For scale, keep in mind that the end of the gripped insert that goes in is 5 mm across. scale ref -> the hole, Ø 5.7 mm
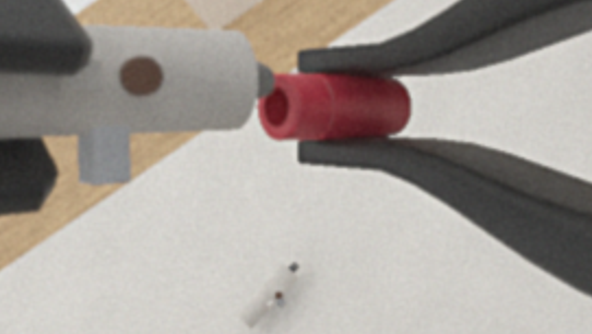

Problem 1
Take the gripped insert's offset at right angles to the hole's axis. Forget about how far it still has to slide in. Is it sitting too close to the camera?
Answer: Yes
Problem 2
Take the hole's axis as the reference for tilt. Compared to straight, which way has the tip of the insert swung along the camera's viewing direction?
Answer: Toward the camera
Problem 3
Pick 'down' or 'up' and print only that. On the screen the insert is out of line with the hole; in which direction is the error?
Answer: up
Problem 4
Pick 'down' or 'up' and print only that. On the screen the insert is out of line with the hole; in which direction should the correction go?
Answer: down
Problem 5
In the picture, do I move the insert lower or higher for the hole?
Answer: Move it lower in the picture.
